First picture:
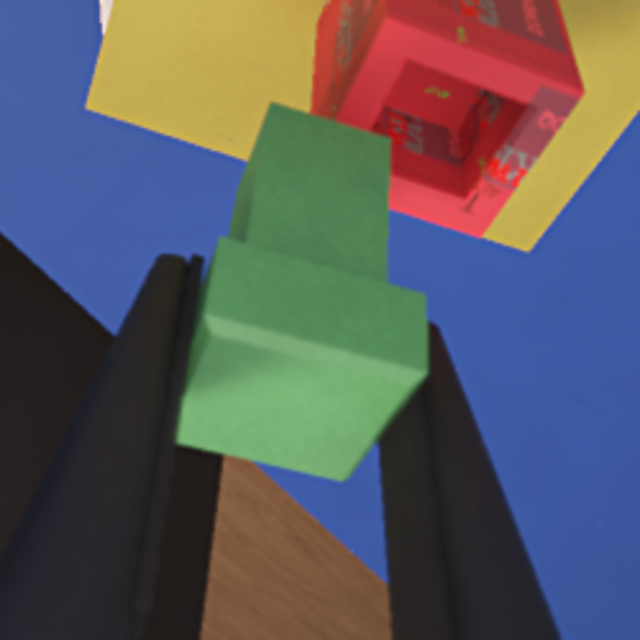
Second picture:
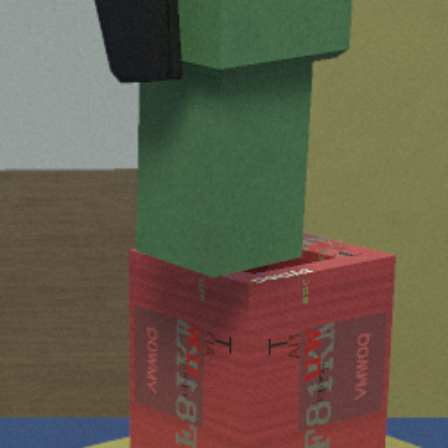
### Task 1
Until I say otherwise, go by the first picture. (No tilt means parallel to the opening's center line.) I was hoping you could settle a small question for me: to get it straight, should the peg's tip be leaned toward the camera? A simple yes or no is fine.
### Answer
No
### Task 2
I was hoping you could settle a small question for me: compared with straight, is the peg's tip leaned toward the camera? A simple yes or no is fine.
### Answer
Yes
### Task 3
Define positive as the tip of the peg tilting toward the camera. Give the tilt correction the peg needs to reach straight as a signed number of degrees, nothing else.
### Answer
-2
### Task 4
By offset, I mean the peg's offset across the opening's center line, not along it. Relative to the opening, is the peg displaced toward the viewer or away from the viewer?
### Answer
Away from the viewer
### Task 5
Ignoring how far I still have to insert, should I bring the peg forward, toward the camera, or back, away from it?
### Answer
I should bring it forward.
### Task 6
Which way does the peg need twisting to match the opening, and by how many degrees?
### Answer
Clockwise, 3°
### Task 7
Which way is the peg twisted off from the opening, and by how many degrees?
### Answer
Counterclockwise, 3°
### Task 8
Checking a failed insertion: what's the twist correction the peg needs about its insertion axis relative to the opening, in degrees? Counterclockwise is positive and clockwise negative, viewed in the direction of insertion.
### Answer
-3°
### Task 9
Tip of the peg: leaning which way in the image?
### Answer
Right
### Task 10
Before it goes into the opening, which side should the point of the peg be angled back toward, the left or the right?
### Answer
It should be angled back toward the left.
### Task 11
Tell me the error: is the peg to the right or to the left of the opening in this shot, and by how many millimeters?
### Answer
To the left, 14 millimeters
